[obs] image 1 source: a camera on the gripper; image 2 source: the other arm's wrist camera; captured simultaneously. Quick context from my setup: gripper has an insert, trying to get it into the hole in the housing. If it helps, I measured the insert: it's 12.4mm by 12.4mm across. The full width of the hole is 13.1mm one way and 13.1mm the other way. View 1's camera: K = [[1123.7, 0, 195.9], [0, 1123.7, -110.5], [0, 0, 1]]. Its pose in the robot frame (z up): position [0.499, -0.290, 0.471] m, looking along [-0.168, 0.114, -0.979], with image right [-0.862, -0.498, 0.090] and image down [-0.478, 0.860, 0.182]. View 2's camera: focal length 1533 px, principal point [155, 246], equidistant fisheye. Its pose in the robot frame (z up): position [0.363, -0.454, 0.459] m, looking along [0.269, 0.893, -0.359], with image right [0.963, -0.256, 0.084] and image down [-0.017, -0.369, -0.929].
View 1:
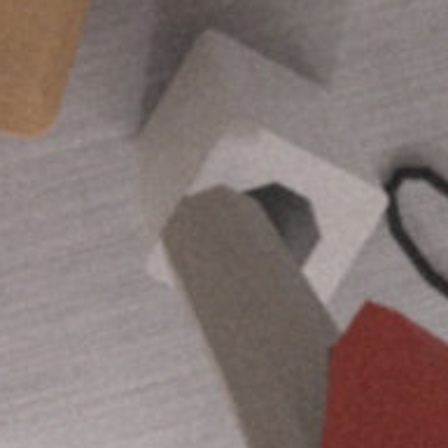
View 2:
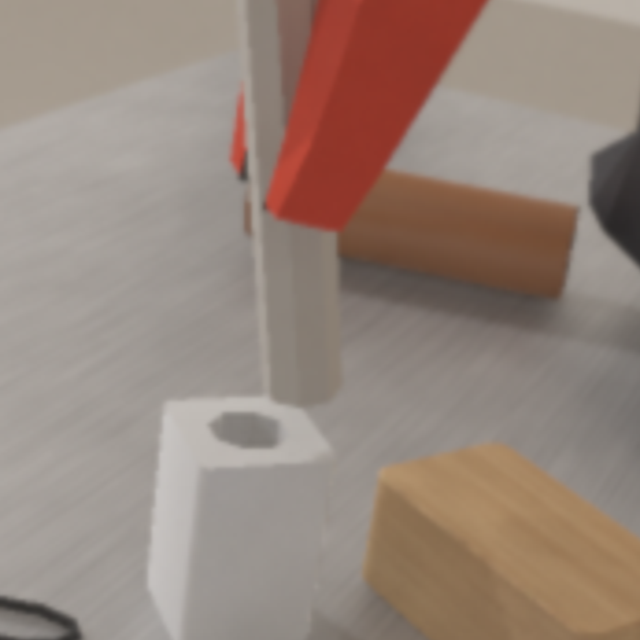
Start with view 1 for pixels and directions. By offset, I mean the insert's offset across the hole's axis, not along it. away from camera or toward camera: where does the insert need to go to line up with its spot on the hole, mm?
away from camera, 6 mm

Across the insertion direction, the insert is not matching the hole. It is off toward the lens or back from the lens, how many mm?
Toward the lens, 6 mm.

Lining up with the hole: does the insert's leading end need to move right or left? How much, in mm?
right, 7 mm

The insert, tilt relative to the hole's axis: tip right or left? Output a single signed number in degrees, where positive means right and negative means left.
-9.0

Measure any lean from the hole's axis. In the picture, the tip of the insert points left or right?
left

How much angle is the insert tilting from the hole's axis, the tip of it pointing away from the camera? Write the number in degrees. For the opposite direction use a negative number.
-6.1

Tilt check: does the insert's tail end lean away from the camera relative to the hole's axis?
yes
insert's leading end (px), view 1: [212, 235]
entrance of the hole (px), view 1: [267, 233]
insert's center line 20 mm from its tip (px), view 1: [266, 336]
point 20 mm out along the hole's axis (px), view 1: [295, 320]
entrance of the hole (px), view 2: [248, 429]
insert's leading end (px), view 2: [302, 387]
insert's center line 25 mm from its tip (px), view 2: [295, 255]
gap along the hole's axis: 7 mm
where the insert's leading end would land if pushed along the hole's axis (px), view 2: [296, 425]
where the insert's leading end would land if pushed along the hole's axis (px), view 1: [206, 206]
